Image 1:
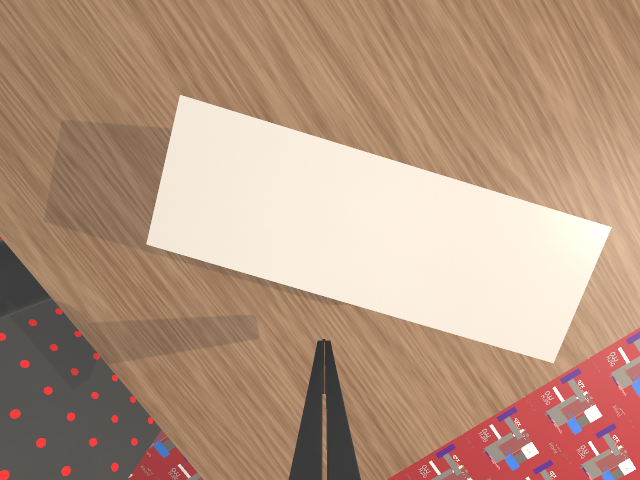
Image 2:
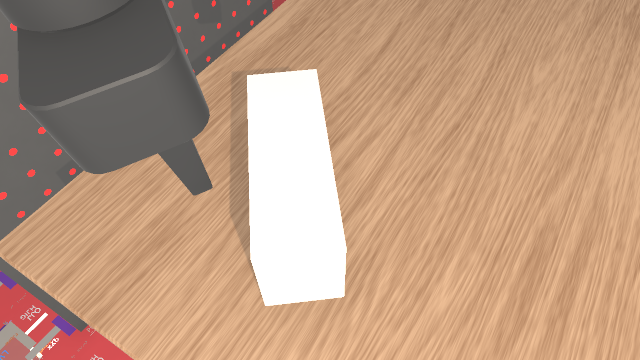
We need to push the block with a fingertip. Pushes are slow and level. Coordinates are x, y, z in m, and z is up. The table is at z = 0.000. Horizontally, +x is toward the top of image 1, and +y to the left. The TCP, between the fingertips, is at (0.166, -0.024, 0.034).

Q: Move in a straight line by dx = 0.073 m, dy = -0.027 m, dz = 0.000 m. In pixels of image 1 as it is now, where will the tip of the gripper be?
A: (382, 205)

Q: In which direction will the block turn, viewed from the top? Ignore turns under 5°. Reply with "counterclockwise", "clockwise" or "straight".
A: counterclockwise

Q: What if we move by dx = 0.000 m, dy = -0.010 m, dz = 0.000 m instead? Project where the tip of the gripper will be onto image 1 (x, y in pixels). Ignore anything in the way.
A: (343, 352)

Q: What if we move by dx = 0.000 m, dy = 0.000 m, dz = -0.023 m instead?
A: (323, 332)
